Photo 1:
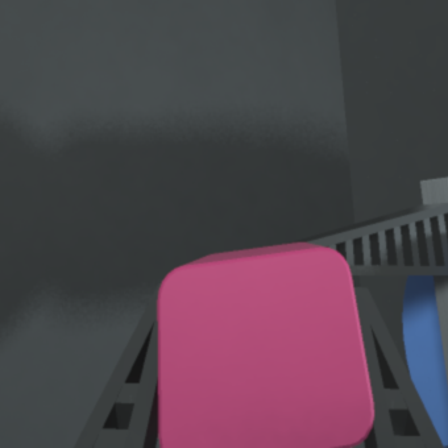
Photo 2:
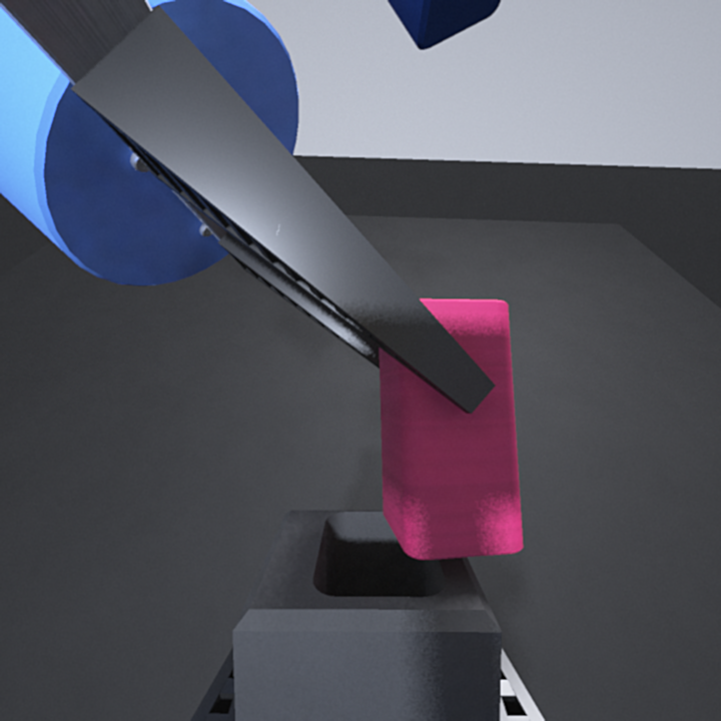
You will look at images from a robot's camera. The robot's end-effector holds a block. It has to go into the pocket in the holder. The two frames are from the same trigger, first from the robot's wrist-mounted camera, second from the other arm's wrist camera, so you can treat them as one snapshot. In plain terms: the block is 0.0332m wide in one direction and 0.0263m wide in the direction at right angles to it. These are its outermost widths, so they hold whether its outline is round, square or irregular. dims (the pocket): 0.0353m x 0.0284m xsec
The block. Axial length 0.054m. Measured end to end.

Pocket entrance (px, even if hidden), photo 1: (261, 385)
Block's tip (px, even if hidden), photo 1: (262, 305)
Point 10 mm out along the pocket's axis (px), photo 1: (268, 396)
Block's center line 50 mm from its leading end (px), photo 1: (261, 345)
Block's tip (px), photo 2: (443, 528)
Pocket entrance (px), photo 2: (377, 546)
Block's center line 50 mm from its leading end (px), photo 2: (435, 331)
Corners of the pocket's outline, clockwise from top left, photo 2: (327, 511), (422, 511), (451, 597), (309, 596)
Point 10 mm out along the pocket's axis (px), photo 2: (376, 507)
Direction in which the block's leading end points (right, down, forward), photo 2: [0.02, 0.99, -0.10]
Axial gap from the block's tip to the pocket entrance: 4 mm
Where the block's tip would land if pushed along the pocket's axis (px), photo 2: (443, 544)
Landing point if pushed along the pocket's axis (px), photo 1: (259, 304)
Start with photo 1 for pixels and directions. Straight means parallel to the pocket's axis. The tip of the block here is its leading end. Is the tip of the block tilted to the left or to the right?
The tip is tilted to the right.
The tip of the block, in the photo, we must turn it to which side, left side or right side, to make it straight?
left
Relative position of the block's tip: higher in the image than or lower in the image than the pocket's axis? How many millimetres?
Higher, 17 mm
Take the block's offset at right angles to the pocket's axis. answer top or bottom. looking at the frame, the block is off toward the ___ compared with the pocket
top
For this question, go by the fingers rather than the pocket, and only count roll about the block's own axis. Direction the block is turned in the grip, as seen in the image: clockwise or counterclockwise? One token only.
counterclockwise
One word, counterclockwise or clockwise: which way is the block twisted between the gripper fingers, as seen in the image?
counterclockwise
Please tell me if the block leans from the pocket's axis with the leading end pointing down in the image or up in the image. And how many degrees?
Up, 1 degree
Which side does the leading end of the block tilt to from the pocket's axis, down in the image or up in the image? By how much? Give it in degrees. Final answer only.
Up, 1 degree
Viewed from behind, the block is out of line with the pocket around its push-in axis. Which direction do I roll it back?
Clockwise
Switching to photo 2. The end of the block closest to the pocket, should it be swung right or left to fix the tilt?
It should be swung left.
